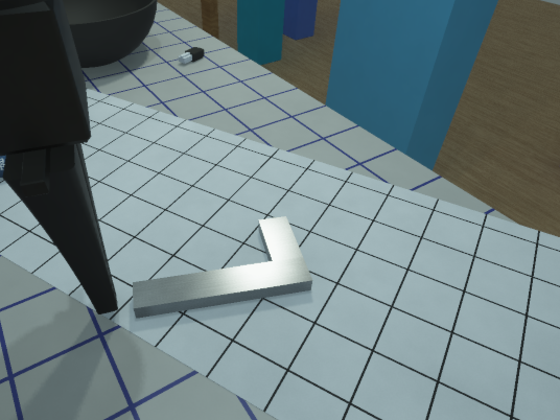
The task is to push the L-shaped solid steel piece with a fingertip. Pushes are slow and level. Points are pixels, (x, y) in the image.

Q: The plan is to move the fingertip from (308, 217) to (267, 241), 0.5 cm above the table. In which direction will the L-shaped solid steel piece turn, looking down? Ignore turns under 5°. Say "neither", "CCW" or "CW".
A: CCW
